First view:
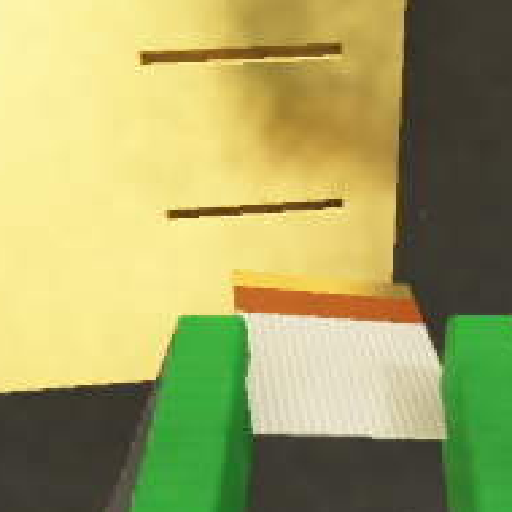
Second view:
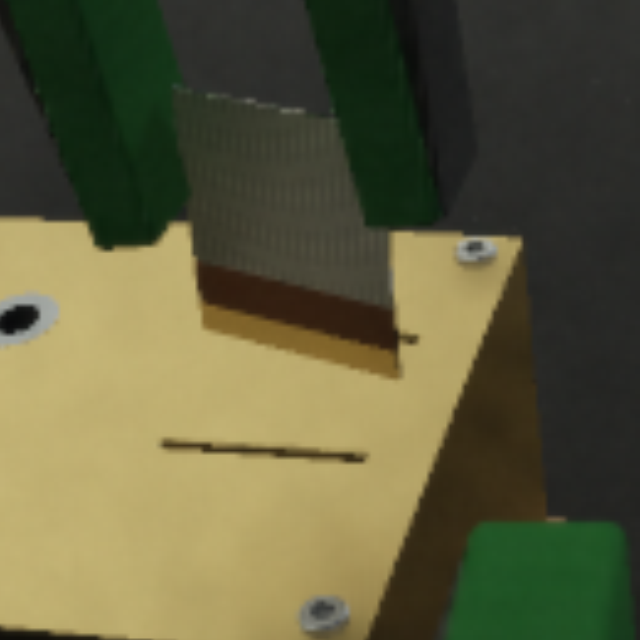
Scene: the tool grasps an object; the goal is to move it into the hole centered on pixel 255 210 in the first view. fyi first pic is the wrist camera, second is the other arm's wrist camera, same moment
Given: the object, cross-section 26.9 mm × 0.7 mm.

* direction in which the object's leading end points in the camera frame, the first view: [-0.18, -0.66, 0.73]
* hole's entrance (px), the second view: (260, 449)
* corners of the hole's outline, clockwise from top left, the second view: (161, 439), (366, 453), (362, 461), (157, 447)
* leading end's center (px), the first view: (321, 279)
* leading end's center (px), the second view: (299, 352)
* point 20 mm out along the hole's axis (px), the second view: (232, 320)
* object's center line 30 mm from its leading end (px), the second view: (276, 131)
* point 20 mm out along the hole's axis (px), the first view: (262, 282)
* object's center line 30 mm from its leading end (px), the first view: (360, 417)

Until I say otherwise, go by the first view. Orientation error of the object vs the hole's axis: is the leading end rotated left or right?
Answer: left

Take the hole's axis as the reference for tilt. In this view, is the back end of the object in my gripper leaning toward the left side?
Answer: No
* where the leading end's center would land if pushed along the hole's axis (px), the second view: (320, 465)

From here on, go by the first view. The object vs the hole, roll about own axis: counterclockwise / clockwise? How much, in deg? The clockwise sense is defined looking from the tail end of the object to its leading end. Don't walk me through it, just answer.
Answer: clockwise, 13°

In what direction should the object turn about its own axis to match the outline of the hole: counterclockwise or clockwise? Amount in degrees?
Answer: counterclockwise, 13°

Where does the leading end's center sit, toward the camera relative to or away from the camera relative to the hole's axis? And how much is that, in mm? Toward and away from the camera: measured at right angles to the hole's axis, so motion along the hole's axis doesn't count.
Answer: away, 2.7 mm

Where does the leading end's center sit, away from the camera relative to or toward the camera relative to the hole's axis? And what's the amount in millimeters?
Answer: away, 2.7 mm

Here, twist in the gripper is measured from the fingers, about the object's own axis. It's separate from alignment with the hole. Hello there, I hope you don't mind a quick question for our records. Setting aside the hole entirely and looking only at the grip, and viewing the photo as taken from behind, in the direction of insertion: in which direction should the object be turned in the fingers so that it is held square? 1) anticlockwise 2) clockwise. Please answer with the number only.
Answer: 1

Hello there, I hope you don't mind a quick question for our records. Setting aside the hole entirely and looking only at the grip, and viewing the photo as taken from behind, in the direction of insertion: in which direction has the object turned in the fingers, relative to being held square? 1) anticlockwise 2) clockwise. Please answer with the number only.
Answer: 2
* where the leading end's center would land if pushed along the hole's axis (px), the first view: (311, 218)

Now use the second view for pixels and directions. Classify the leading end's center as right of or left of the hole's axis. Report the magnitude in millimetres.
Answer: right, 7.1 mm

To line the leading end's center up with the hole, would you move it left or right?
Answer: left
